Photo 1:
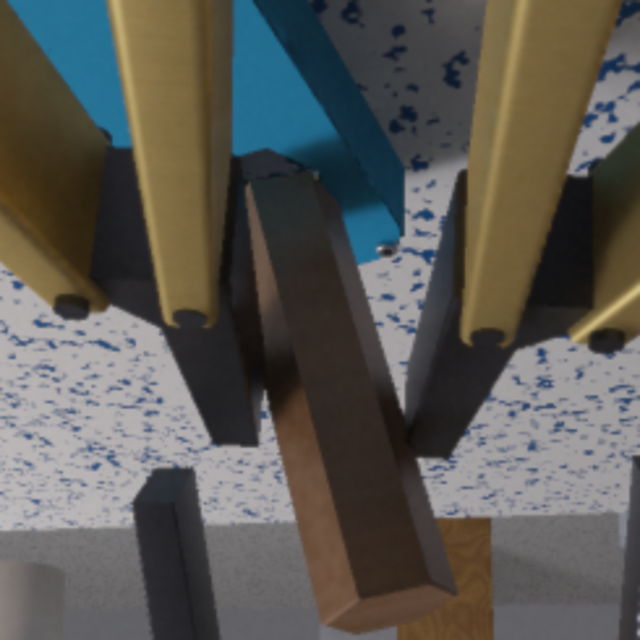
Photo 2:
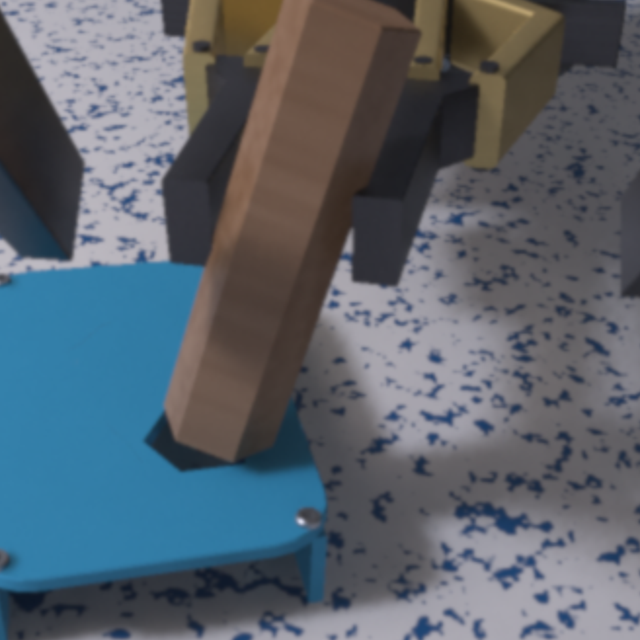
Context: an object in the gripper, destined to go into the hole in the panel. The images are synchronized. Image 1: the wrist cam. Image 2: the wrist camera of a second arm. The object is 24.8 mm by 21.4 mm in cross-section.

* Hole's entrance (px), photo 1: [264, 188]
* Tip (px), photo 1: [281, 211]
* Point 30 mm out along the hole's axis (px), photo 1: [259, 316]
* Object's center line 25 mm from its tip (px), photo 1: [307, 306]
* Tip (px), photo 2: [217, 427]
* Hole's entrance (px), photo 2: [204, 434]
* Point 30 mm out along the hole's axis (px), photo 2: [201, 317]
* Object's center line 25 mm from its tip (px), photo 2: [250, 328]
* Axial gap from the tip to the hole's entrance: 4.1 mm
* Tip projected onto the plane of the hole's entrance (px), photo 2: [217, 442]
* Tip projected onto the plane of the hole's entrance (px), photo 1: [281, 195]

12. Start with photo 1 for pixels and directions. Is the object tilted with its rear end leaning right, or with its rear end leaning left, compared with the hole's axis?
Right

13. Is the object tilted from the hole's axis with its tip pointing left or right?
Left

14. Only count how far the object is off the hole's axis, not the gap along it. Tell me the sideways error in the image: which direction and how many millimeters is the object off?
Right, 3.7 mm

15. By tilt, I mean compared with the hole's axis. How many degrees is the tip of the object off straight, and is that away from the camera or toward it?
9°, away from the camera

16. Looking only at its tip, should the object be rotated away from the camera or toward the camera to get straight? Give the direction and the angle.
Toward the camera, 9°
